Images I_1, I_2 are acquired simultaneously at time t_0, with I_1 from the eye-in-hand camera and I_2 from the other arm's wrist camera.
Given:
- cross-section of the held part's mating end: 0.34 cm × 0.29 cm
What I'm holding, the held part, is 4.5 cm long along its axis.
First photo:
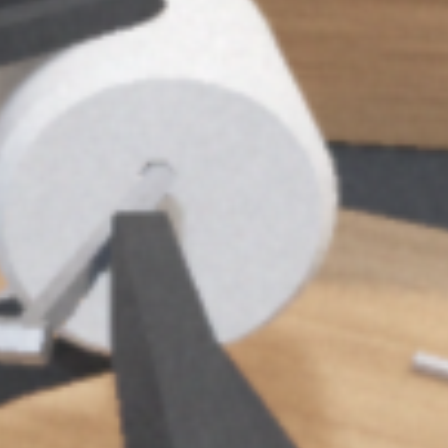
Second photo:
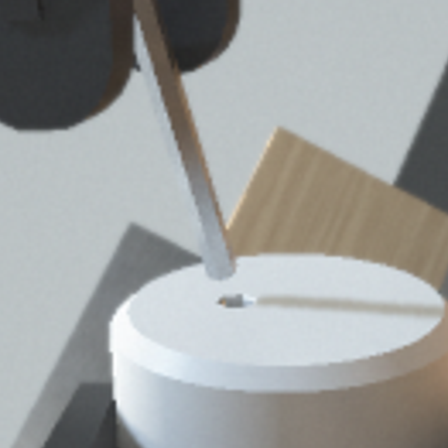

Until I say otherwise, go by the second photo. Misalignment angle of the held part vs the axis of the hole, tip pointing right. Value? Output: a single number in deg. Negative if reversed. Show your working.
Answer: Tip at [223, 273]
20 mm back along its center line: [171, 105]
If it were straight, that would be at [216, 80]
The difference has a component of 45.3 px left
At about 10.41 px/mm, that's 45.3 / 10.41 = 4.4 mm
Its tail end leans asin(4.4 / 20) = 13° that way, so its tip points right
=> 13
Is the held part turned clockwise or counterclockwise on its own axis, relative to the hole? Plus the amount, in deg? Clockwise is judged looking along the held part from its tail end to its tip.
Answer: Hard to tell from this view: probably between 1° clockwise and 31° counterclockwise. I'd look again from closer, or from another side.
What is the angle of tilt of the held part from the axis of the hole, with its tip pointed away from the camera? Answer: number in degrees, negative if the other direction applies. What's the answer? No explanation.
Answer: 17
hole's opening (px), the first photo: [157, 177]
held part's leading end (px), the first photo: [160, 177]
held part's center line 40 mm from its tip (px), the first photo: [38, 326]
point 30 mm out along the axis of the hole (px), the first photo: [191, 327]
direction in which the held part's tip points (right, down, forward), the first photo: [0.39, -0.24, 0.89]
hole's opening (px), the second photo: [236, 301]
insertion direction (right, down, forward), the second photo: [0.01, 0.93, 0.37]
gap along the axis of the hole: 3.1 mm
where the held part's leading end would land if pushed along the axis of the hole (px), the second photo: [223, 300]
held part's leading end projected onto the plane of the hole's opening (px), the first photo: [157, 165]
